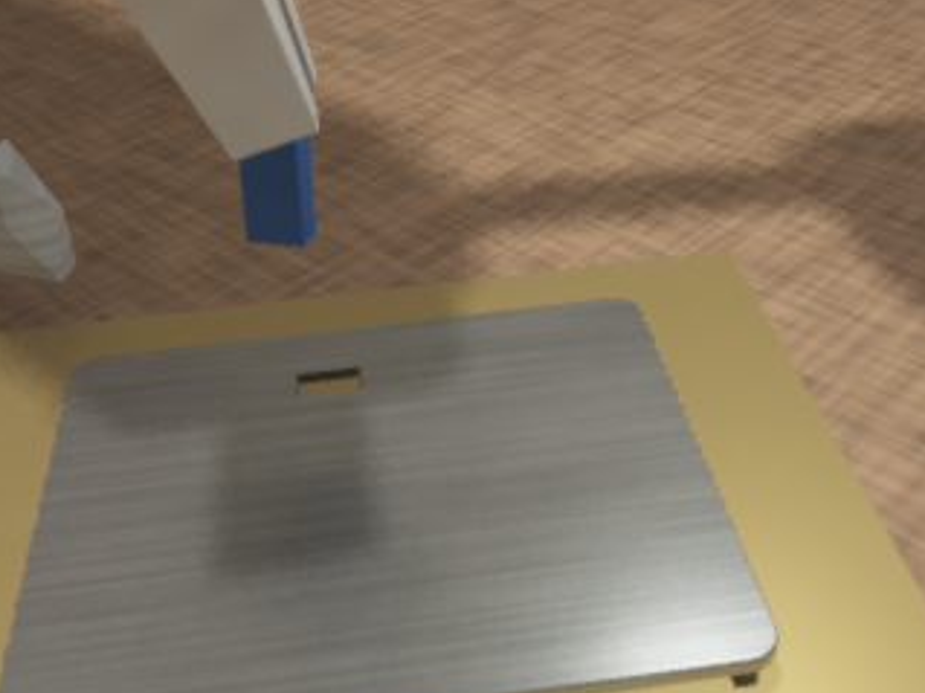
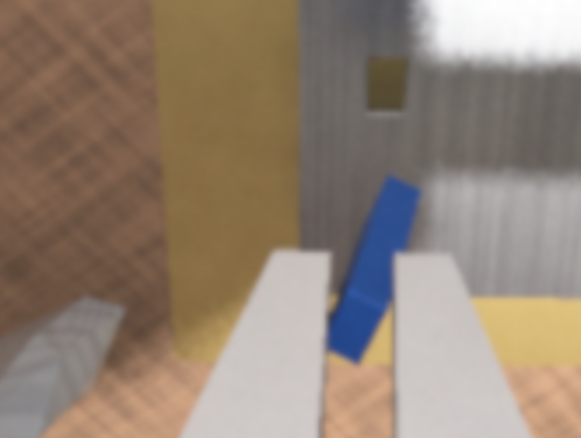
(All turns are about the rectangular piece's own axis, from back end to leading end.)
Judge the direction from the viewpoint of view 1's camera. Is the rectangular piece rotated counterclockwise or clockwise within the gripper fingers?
clockwise
